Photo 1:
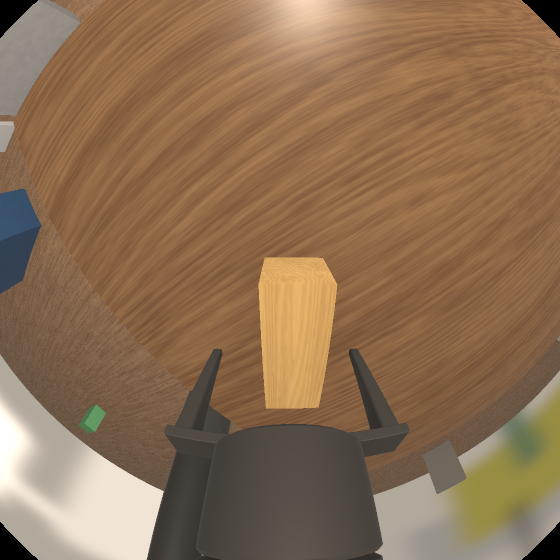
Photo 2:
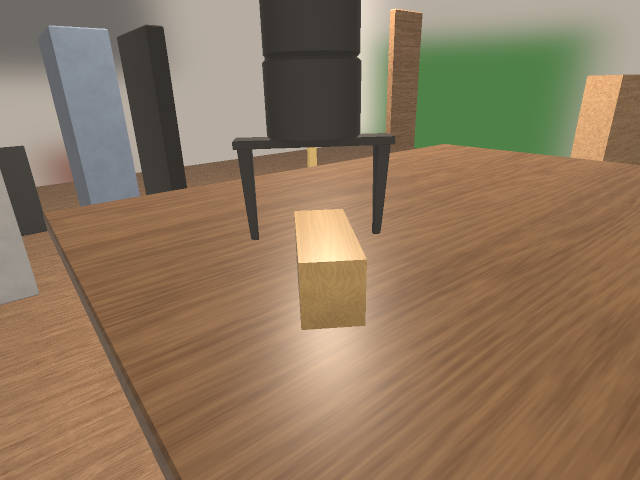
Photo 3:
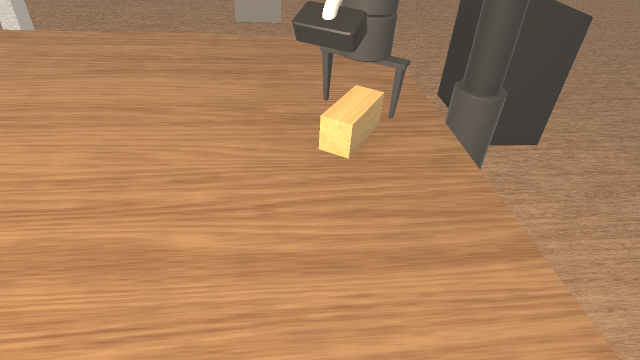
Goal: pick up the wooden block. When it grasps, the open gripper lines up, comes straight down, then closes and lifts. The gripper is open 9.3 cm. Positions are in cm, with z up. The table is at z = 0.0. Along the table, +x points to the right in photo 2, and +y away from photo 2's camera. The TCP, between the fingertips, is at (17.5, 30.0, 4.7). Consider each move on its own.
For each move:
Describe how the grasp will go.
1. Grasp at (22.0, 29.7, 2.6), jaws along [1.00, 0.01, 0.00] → A finger hits the wooden block on the way in.
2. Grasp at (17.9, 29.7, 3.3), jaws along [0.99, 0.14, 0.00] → It's held firmly, and lifts cleanly.
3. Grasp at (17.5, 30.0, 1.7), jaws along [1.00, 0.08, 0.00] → It's held firmly, and lifts cleanly.
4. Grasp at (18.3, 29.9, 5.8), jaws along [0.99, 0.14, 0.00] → The fingers miss it, and close on air.
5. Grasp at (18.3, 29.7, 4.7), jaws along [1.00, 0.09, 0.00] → It's held firmly, and lifts cleanly.
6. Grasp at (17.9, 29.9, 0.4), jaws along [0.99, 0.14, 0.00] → It's held firmly, and lifts cleanly.
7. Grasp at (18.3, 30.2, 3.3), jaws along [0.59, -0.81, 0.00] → A finger hits the wooden block on the way in.
